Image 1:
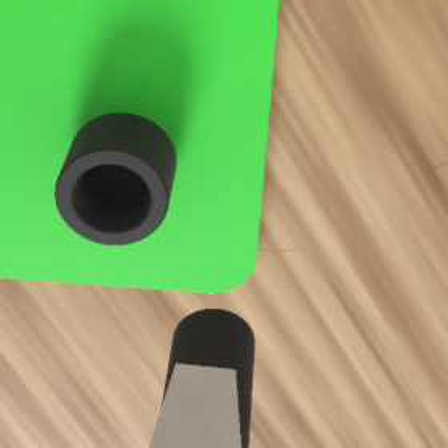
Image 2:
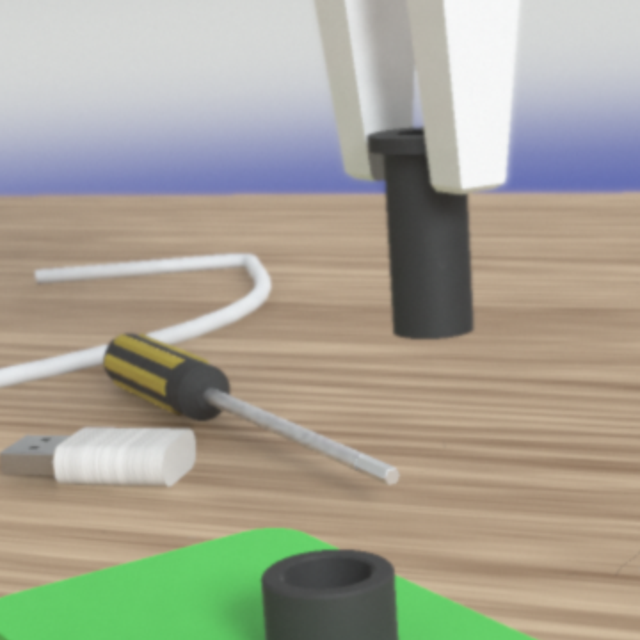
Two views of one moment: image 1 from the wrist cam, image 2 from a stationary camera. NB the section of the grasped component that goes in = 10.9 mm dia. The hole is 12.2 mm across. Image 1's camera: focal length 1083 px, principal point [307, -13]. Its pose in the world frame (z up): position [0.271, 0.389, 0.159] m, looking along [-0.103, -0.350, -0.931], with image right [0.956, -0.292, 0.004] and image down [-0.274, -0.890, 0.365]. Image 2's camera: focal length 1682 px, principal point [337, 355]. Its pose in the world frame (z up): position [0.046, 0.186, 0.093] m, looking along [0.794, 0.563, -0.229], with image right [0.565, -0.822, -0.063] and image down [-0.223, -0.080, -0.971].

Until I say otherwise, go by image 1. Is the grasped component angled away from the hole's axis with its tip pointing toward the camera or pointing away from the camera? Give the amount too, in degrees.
0 degrees
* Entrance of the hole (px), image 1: [111, 199]
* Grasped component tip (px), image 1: [213, 342]
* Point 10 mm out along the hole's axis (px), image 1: [100, 236]
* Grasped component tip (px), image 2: [433, 330]
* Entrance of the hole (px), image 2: [327, 571]
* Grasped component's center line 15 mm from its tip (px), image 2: [427, 219]
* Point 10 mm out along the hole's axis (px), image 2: [322, 499]
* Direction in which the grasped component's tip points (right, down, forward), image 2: [0.06, 0.97, 0.23]
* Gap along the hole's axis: 0.0298 m
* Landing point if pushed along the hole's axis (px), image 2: [444, 541]
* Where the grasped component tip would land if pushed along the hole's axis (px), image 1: [228, 215]
